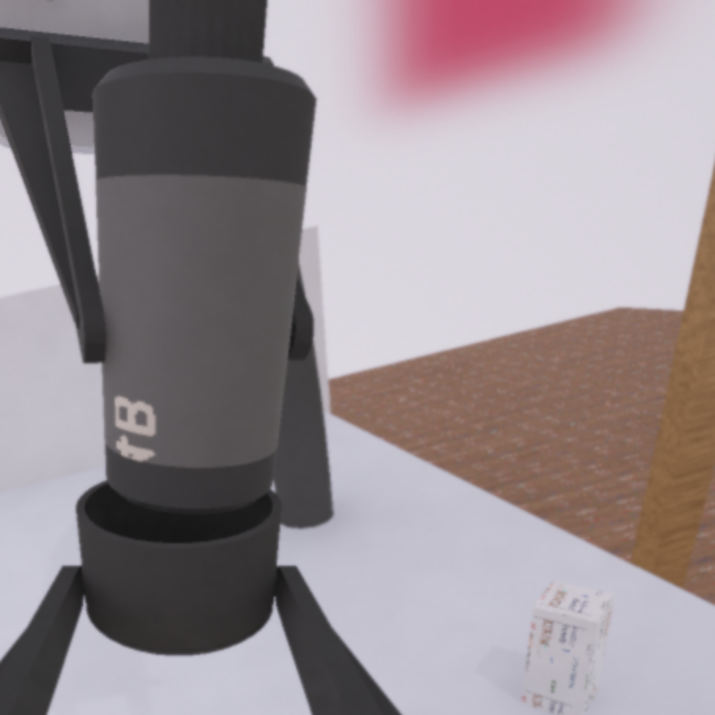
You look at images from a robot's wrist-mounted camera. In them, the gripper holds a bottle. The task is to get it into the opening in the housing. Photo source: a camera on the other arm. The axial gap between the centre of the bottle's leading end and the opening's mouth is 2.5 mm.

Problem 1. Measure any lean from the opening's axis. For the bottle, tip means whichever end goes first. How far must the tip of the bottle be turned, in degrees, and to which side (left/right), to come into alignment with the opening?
2 degrees, right

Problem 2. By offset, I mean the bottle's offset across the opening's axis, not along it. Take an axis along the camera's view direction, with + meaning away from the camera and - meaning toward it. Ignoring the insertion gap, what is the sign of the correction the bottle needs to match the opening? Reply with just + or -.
-

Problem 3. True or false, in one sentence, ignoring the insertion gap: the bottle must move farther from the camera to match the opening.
False, it must not move farther from the camera.

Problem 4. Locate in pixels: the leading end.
(189, 484)

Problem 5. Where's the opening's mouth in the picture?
(178, 501)

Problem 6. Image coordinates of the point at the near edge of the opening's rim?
(177, 543)

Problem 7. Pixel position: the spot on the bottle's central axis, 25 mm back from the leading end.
(194, 361)

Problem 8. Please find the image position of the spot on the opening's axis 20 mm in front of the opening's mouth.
(177, 405)

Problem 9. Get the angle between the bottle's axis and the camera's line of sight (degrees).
69

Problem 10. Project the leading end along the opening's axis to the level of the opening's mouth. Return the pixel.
(189, 495)
